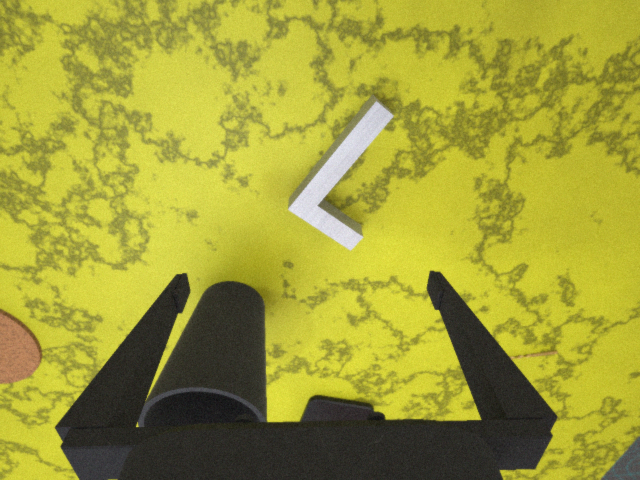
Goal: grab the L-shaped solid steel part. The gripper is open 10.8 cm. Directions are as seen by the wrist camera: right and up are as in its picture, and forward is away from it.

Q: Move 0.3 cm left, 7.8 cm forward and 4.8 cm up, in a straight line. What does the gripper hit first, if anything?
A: Nothing
